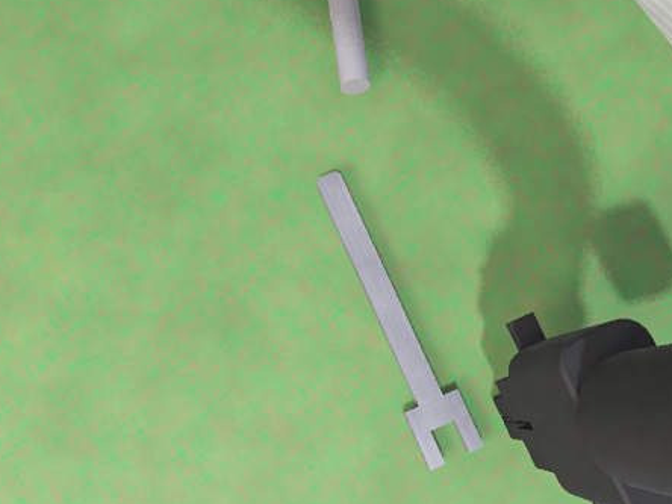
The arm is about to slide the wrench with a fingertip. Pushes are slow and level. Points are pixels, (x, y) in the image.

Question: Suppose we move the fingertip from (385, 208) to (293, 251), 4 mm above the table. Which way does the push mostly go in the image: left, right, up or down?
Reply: left

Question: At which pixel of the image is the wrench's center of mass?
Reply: (395, 325)

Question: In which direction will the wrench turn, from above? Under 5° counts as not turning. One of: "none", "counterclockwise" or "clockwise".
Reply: counterclockwise
